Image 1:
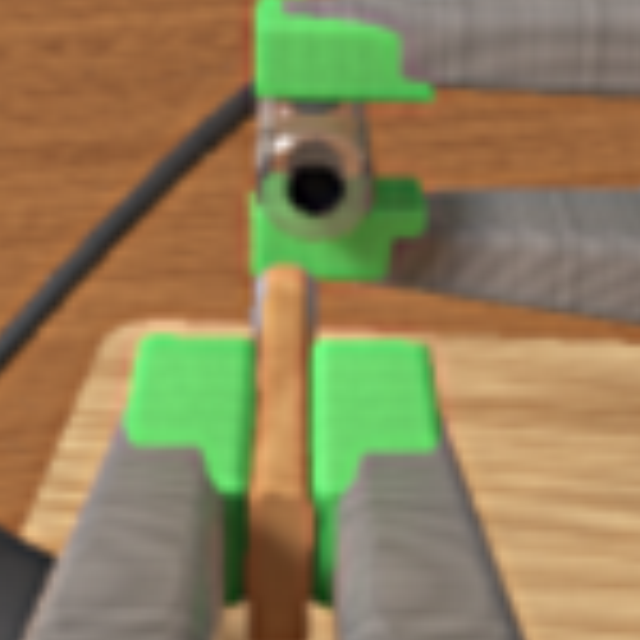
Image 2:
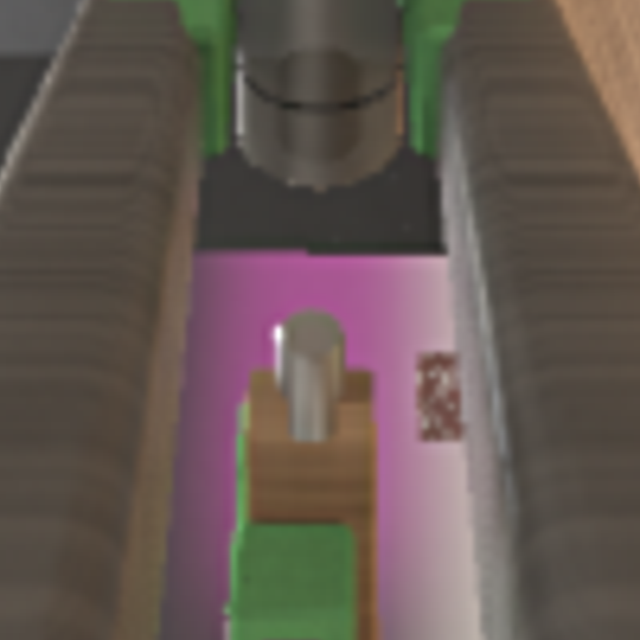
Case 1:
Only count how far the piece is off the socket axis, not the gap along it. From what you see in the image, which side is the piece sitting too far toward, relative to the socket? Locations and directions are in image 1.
The left

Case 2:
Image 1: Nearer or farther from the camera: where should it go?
farther

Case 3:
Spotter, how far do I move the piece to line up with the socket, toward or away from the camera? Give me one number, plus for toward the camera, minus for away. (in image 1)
-0.6 mm
